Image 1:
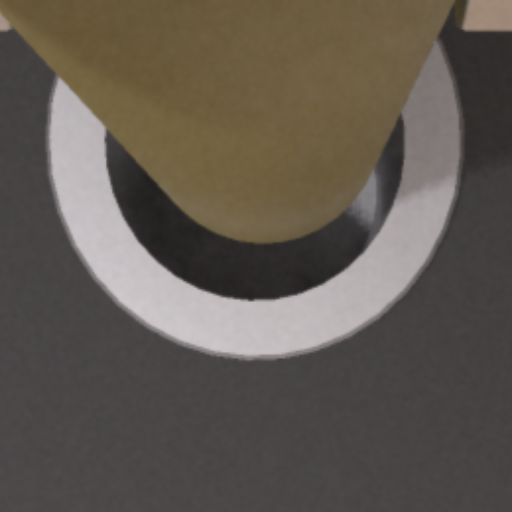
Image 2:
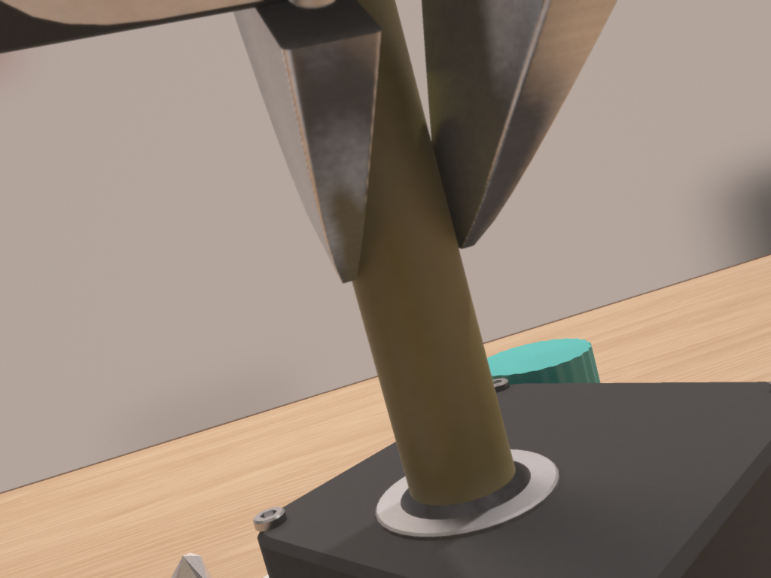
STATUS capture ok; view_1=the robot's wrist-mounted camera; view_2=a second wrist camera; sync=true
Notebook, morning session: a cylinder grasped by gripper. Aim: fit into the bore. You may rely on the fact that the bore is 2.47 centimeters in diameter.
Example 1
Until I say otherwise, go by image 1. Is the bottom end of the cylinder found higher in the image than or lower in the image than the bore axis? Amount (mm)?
2.0 mm higher
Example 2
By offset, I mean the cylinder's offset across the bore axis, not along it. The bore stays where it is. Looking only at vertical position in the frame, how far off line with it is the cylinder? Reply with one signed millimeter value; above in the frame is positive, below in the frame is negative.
+2.0 mm
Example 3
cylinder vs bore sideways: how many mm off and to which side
0.7 mm, right
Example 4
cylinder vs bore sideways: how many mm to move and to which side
0.7 mm, left
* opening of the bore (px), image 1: (254, 146)
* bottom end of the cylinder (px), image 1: (263, 116)
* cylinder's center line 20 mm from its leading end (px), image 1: (255, 63)
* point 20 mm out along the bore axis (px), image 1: (245, 102)
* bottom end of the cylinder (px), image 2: (462, 479)
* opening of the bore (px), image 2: (464, 486)
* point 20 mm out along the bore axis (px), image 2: (437, 384)
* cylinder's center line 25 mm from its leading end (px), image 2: (427, 348)
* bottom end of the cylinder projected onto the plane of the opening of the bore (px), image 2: (465, 491)
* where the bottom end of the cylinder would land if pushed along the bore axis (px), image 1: (263, 121)
